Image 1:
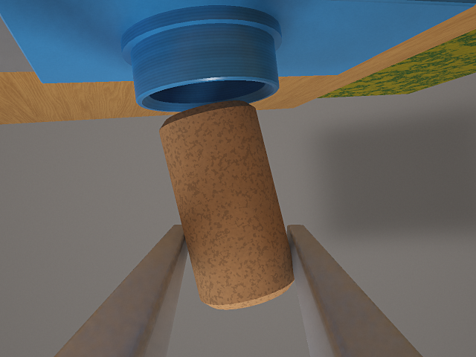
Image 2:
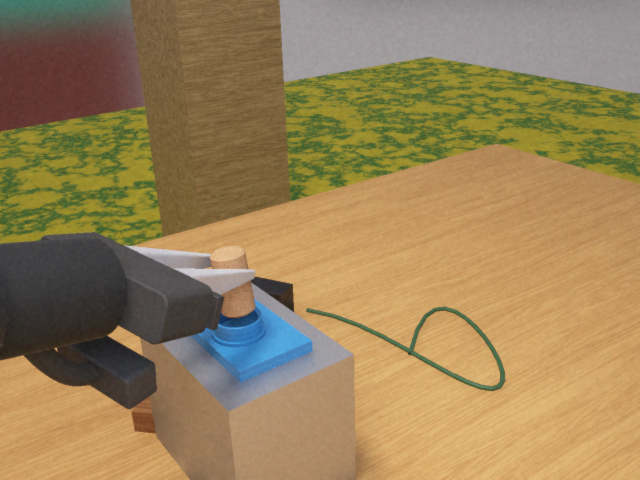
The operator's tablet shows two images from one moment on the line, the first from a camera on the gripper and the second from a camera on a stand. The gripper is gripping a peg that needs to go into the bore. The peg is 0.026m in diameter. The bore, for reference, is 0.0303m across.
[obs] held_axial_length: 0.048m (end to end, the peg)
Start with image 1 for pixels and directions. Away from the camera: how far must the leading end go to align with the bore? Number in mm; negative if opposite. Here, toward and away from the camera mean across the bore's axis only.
-1
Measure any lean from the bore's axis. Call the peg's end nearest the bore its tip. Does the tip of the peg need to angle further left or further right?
Further right
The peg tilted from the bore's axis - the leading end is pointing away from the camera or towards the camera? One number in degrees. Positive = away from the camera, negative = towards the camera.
1
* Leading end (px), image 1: [205, 113]
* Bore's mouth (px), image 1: [208, 98]
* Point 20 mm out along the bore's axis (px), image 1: [217, 174]
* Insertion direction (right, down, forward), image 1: [-0.12, -0.99, -0.01]
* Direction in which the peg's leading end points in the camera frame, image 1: [-0.24, -0.97, 0.00]
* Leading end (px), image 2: [238, 311]
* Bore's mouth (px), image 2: [237, 315]
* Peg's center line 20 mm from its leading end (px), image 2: [234, 287]
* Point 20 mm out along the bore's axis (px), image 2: [235, 292]
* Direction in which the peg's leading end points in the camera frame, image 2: [0.14, 0.93, 0.35]
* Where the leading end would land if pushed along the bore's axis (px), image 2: [239, 315]
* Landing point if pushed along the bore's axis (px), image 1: [204, 99]
